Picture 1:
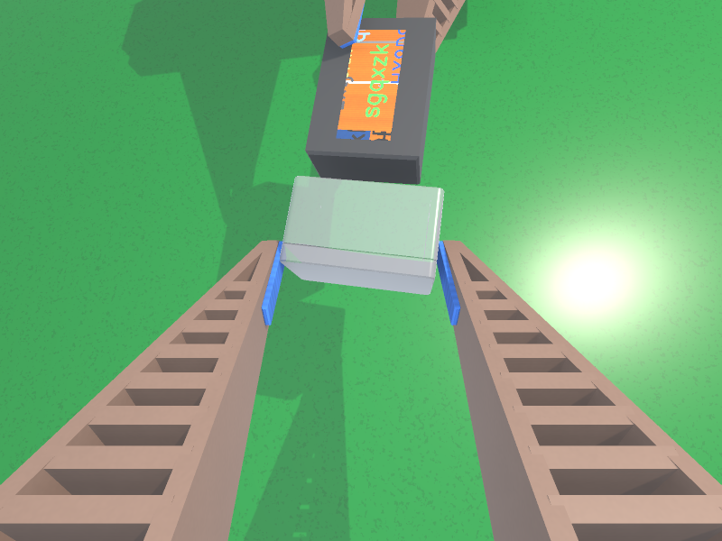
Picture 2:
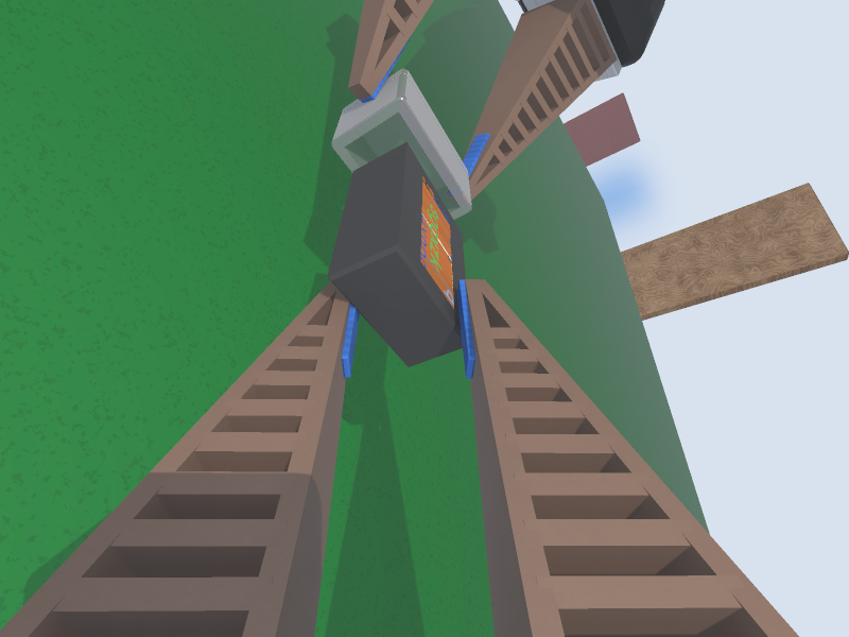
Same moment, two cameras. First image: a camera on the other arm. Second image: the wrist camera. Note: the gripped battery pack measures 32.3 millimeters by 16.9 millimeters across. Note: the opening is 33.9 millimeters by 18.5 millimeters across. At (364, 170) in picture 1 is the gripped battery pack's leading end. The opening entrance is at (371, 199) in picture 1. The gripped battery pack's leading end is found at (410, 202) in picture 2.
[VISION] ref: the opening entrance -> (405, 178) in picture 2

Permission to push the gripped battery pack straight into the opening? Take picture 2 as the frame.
Not yet. Twist the gripped battery pack 2.7 degrees anticlockwise, as seen from its back end. Move the gripped battery pack 2 mm to the left and 3 mm toward the viewer. Then push it straight in.
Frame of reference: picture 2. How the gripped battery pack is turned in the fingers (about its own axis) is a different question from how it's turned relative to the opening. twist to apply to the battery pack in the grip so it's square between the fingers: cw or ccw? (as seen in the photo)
cw
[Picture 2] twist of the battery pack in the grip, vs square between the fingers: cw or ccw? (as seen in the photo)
ccw
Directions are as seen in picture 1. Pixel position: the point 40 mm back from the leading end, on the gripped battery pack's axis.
(382, 54)
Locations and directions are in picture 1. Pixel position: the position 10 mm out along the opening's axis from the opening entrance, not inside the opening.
(376, 168)
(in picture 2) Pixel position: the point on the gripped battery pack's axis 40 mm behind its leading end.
(404, 295)
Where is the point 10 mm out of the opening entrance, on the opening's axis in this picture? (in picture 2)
(403, 196)
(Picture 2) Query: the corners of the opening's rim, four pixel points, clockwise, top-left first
(344, 147), (398, 111), (460, 207), (410, 233)
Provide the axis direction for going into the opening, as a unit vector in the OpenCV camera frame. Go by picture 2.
[0.01, -0.70, 0.72]
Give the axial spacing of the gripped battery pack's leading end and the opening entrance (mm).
9 mm
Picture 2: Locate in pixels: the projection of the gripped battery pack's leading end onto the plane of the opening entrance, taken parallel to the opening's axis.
(411, 186)
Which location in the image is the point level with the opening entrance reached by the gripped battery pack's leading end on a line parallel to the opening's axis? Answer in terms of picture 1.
(360, 198)
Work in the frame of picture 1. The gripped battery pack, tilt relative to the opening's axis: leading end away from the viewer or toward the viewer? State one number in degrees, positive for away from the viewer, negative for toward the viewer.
0.0
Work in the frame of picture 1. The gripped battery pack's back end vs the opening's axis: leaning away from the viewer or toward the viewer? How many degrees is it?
0.0 degrees
